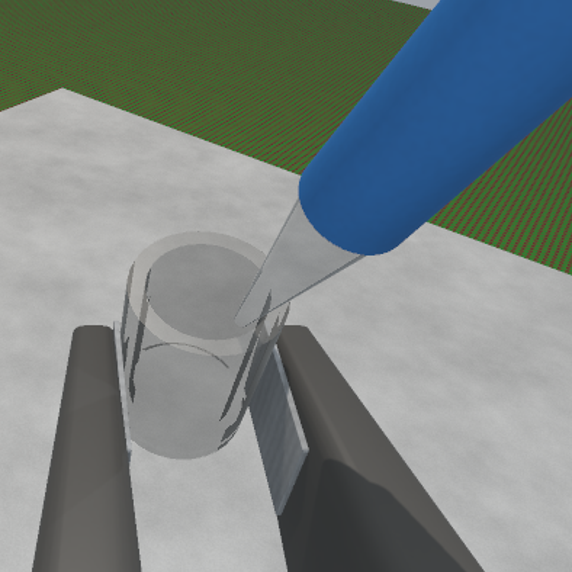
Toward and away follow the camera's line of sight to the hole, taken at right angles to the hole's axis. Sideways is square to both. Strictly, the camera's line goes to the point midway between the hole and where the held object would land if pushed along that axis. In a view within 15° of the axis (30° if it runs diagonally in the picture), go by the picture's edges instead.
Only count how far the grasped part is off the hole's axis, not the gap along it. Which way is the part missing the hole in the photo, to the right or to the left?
It's missing it to the right.
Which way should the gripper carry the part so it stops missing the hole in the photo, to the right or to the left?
It should carry it to the left.
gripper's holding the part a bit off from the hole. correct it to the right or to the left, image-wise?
to the left
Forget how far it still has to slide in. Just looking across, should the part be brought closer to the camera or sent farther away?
farther away
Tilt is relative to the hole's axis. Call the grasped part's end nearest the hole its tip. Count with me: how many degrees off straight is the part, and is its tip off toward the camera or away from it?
7 degrees, away from the camera.
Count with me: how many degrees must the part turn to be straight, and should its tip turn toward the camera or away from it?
7 degrees, toward the camera.
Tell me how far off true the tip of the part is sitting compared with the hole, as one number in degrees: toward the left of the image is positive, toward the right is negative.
14°
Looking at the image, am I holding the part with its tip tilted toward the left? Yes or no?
Yes
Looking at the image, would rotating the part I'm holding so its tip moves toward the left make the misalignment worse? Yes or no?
Yes
